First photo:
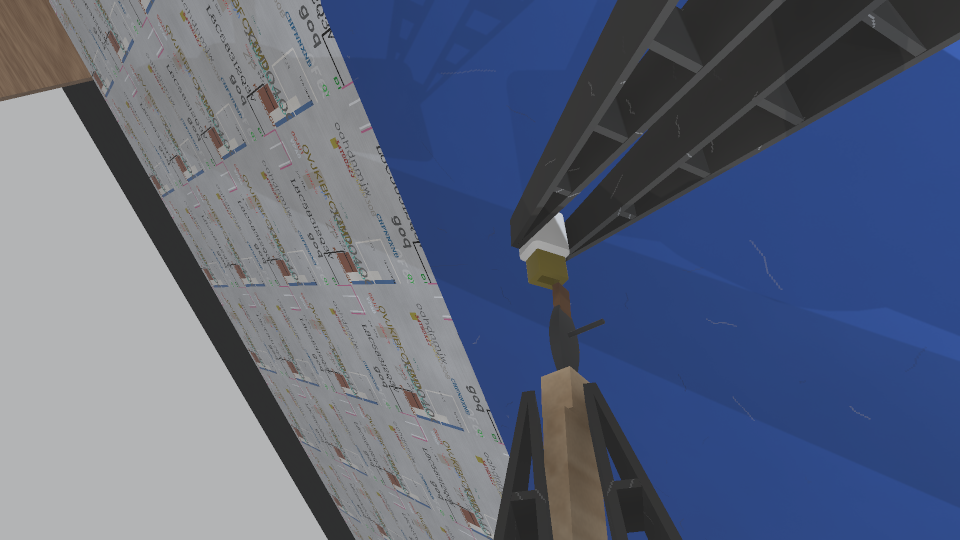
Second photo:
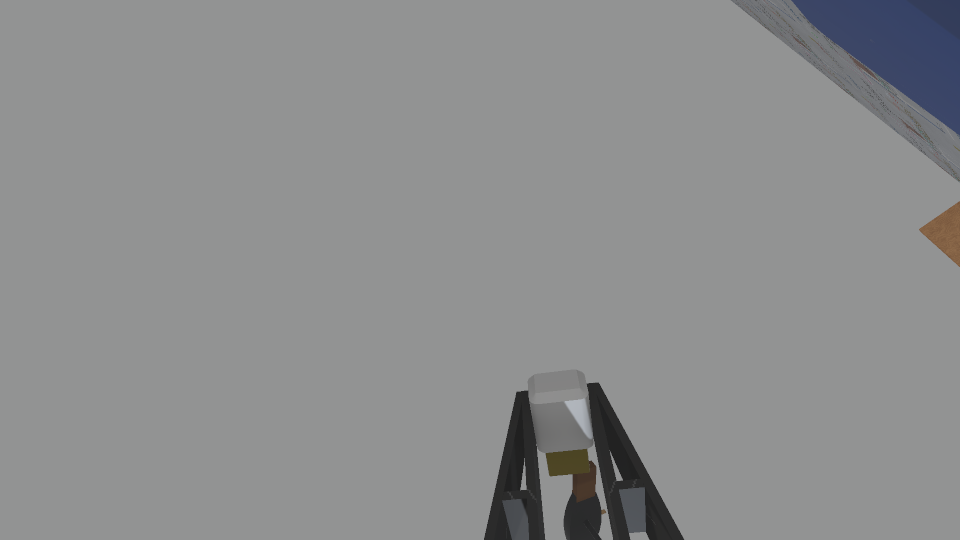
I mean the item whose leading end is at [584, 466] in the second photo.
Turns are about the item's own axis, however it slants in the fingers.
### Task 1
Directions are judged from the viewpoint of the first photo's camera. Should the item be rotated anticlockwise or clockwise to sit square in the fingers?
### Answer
Clockwise
